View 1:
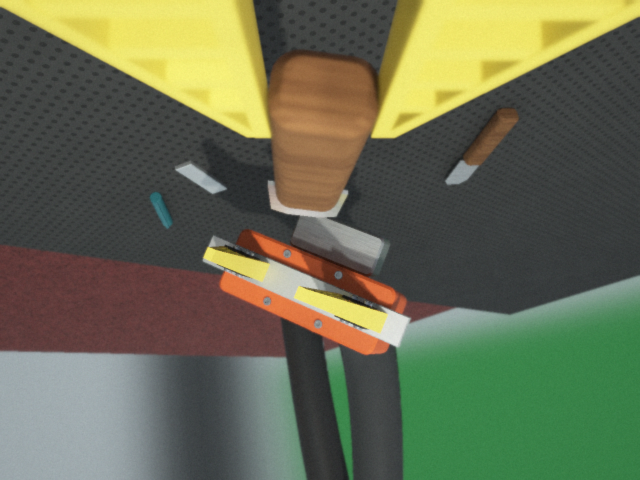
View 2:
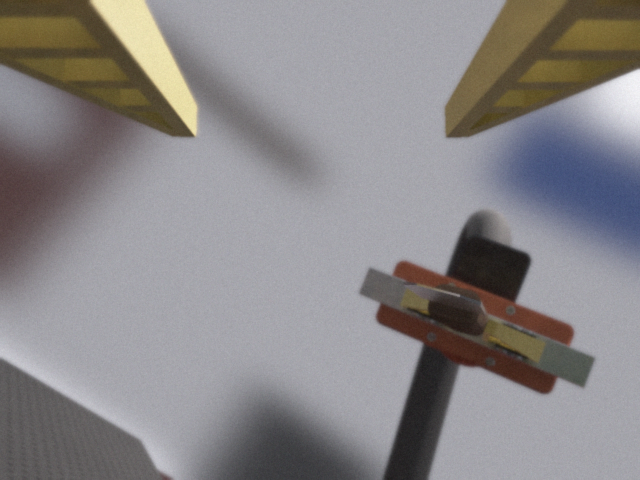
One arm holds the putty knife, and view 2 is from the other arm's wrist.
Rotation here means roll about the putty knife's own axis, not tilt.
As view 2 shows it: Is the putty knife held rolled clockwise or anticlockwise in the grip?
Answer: anticlockwise
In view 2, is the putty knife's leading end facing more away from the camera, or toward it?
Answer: toward
